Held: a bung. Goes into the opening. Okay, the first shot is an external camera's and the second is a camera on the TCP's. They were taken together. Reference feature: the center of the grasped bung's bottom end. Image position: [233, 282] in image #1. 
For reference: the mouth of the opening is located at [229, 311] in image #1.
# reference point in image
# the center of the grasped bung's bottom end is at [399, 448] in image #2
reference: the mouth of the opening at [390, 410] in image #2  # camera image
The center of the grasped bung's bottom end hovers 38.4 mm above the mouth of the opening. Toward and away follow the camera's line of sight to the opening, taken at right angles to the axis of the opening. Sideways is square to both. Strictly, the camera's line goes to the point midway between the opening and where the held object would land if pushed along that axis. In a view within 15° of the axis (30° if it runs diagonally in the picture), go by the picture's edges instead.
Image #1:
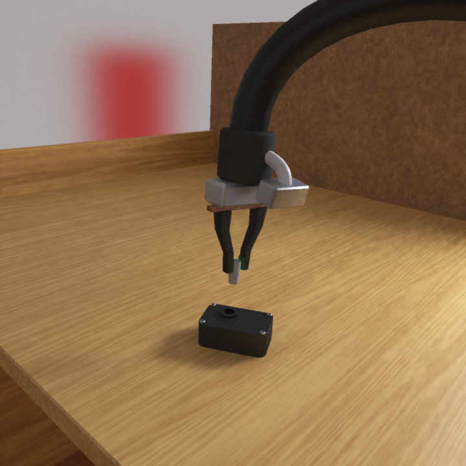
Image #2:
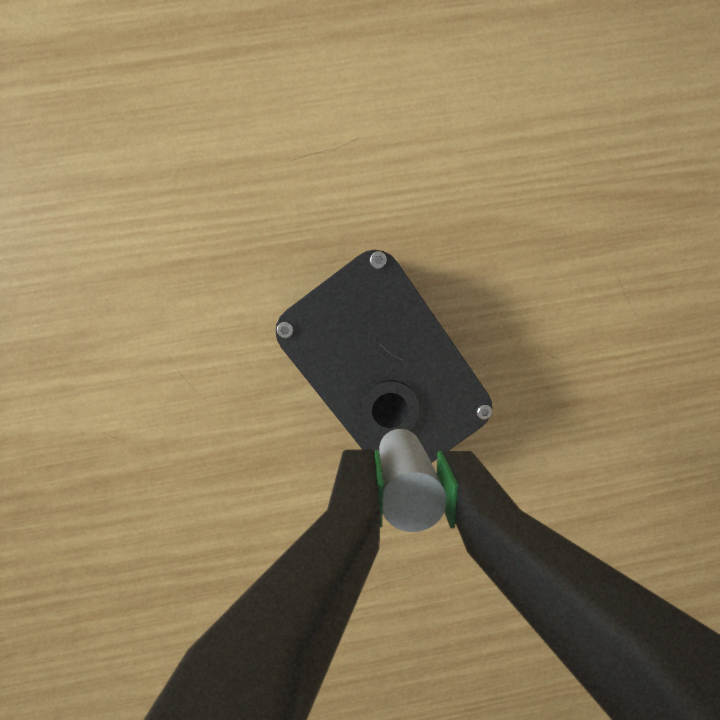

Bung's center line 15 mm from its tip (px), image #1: [234, 270]
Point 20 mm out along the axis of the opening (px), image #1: [229, 296]
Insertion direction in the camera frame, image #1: [-0.05, 0.94, 0.34]
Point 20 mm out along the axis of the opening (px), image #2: [399, 429]
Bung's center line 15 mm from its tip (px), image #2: [406, 474]
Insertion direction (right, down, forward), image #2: [-0.08, -0.19, 0.98]
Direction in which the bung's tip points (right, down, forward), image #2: [-0.01, -0.21, 0.98]
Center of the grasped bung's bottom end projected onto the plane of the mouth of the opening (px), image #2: [382, 406]
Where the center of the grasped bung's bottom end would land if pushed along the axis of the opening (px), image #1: [231, 311]
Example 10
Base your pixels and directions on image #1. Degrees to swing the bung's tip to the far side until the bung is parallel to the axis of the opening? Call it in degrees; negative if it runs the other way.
+3
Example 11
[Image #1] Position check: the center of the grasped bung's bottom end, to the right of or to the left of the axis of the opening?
Right
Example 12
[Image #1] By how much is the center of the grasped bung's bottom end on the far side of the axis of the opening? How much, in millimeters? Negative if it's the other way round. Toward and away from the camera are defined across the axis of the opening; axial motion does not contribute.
+1
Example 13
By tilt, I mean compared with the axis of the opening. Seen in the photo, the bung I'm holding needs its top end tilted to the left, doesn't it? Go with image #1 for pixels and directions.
Yes
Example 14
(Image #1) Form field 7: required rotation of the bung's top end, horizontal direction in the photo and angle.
Left, 2°
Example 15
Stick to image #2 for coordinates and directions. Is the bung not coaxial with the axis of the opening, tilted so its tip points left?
No
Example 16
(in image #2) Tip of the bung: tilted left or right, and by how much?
Right by 4°
